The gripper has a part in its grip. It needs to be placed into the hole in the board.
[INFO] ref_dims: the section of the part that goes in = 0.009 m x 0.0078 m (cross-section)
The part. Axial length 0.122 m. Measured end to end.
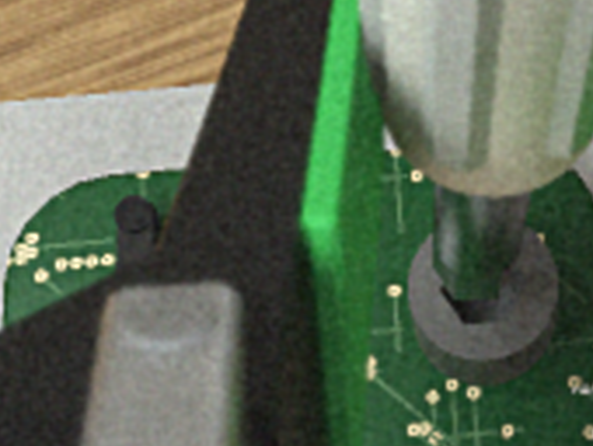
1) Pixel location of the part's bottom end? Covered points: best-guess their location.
[474, 264]
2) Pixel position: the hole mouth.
[483, 285]
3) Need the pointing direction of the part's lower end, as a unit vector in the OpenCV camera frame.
[-0.09, 0.46, 0.88]
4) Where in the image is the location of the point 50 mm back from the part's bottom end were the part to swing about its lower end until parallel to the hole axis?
[465, 75]
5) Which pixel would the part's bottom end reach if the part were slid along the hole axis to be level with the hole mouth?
[476, 292]
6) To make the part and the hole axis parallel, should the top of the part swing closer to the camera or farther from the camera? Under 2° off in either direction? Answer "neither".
neither
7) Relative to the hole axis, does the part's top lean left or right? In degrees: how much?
Right, 2.5°
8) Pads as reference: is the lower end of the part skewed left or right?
Left
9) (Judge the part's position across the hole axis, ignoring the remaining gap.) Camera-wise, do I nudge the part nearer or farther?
farther
